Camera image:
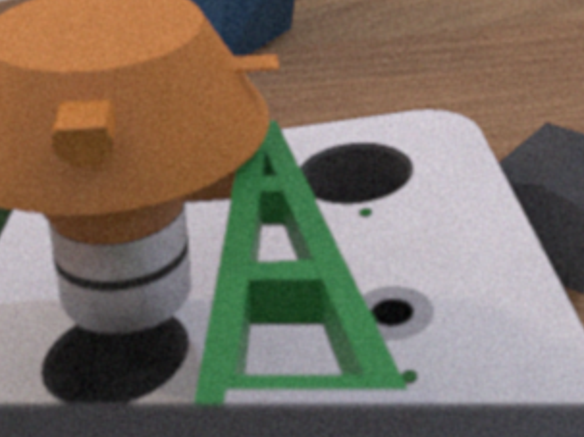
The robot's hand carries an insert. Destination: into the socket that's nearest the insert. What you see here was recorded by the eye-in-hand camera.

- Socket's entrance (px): (115, 354)
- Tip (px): (127, 292)
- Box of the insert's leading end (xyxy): [64, 256, 188, 333]
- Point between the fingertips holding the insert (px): (142, 136)
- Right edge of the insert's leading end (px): (187, 280)
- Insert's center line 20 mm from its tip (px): (111, 161)
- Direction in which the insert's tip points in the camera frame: [0.02, 0.90, 0.44]
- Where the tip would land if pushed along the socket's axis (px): (135, 327)

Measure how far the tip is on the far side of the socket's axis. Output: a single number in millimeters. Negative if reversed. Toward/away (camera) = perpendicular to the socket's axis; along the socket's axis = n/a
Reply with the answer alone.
+4.3

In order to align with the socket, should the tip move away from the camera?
No

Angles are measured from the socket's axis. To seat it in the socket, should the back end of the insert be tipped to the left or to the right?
left

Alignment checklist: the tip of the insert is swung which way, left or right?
left

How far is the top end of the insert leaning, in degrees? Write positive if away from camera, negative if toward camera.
-2°

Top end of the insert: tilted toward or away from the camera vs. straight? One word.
toward
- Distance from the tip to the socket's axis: 5.3 mm
